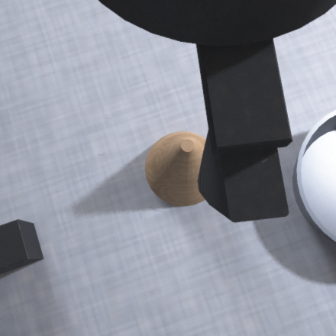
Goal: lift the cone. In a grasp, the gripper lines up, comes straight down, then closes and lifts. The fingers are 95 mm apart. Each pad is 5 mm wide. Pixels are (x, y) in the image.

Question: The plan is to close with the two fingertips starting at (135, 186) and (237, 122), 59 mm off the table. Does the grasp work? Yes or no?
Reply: Yes
